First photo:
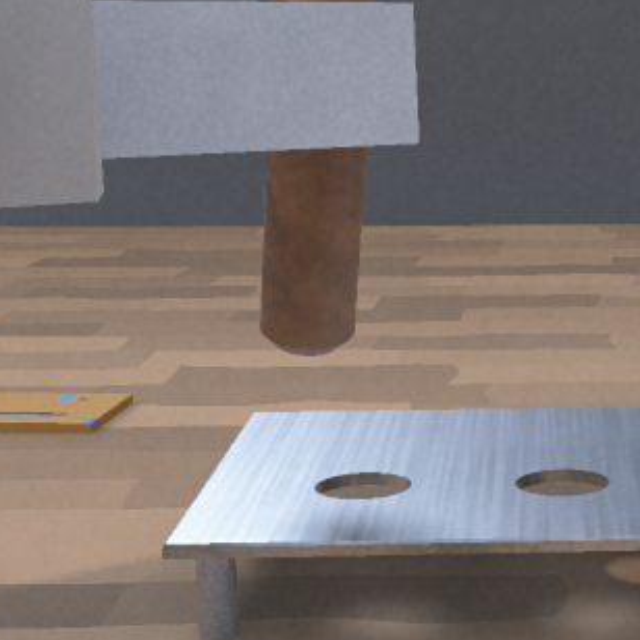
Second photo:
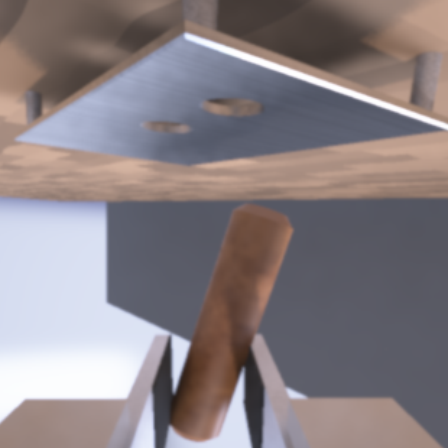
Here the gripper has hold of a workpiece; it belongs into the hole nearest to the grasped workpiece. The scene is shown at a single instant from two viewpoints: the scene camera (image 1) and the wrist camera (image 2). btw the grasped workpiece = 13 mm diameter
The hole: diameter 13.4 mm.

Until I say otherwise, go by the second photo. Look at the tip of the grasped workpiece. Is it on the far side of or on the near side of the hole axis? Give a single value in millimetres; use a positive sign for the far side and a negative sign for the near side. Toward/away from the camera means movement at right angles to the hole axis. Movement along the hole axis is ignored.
-3.1

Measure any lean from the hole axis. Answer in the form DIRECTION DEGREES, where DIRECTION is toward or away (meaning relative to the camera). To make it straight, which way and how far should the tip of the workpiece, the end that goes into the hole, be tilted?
toward 4

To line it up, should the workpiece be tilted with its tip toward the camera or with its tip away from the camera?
Tilt it 4° with its tip toward the camera.

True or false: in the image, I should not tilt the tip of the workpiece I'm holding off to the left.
False

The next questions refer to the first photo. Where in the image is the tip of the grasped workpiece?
[307, 341]

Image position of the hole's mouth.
[363, 485]

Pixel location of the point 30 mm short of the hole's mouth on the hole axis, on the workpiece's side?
[357, 273]

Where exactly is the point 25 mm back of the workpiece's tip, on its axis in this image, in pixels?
[315, 174]

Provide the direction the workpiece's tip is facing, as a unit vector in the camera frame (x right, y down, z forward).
[-0.12, 0.92, 0.38]

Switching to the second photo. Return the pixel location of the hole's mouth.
[232, 107]

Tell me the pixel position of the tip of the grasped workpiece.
[266, 210]

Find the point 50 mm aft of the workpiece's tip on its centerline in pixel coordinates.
[193, 425]

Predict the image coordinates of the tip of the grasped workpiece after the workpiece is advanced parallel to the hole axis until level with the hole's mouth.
[275, 105]

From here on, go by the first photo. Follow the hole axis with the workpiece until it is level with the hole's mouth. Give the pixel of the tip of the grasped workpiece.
[311, 477]
